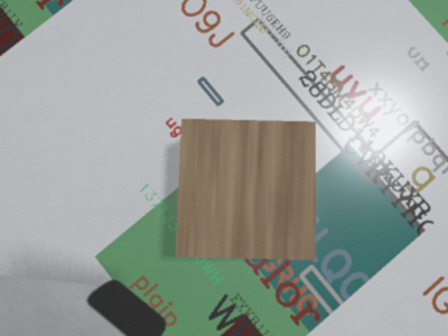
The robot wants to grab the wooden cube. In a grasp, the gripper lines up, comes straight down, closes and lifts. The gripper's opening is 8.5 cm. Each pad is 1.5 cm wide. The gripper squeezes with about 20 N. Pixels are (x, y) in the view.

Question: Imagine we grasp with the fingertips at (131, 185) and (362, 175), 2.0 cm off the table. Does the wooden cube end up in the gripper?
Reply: Yes
